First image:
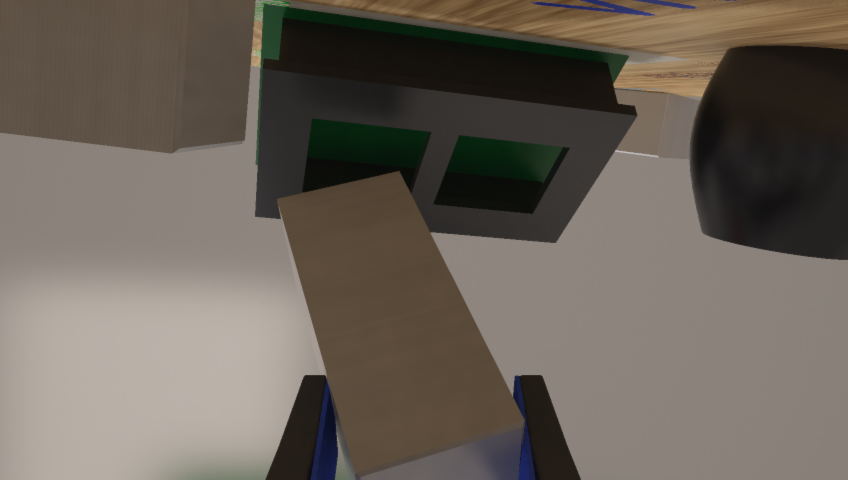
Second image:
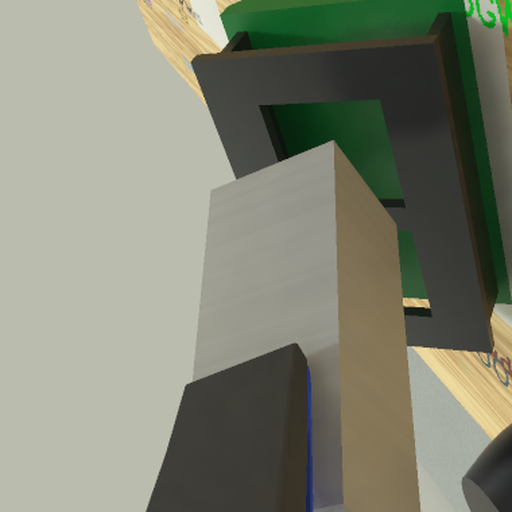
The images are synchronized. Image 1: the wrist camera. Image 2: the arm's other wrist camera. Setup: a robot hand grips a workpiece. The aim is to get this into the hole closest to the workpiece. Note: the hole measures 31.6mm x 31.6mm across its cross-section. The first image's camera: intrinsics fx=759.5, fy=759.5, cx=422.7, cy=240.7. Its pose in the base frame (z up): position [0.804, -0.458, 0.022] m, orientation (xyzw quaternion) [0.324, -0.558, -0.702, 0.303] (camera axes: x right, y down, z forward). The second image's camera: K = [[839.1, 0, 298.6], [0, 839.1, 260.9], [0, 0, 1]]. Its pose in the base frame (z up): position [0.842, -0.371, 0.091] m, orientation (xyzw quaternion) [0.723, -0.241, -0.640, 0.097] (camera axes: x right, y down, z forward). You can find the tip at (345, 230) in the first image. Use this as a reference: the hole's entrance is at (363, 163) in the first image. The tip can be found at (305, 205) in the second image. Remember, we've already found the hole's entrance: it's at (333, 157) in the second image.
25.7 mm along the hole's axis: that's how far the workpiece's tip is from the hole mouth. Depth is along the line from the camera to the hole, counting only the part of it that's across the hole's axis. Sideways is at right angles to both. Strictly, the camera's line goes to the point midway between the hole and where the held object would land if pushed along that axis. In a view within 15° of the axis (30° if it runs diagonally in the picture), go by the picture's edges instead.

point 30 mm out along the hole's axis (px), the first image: (363, 254)
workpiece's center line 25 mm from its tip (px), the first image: (370, 297)
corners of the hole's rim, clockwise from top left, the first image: (312, 118), (431, 131), (408, 202), (302, 192)
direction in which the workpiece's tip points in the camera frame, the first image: [-0.31, -0.63, 0.71]
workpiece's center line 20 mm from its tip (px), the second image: (305, 277)
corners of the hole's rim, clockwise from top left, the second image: (258, 105), (379, 99), (405, 207), (293, 206)
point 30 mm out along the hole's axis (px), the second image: (289, 235)
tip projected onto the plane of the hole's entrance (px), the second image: (342, 139)
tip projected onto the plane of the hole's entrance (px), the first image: (347, 152)
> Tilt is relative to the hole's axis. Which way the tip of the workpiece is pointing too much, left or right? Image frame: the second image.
It points too much to the left.
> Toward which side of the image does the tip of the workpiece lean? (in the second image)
Left
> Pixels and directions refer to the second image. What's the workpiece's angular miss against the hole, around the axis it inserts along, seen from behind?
12 degrees counterclockwise
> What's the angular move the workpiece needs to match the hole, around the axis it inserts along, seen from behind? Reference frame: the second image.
12 degrees clockwise
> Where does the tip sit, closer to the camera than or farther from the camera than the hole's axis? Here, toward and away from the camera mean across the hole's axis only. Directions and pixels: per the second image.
closer
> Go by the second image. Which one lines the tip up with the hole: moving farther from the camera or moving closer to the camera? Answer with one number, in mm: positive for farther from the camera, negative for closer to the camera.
7
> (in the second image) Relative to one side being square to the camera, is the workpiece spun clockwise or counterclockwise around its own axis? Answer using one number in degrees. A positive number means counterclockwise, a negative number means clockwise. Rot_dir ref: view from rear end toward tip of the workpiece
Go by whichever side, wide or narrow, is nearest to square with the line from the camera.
30
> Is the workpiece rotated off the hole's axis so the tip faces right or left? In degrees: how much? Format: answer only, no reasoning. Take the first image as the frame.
14 degrees left
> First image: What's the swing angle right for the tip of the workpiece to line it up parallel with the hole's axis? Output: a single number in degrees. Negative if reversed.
14
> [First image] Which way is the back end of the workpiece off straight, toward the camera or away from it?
Toward the camera, by 16°.
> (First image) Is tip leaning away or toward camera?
away
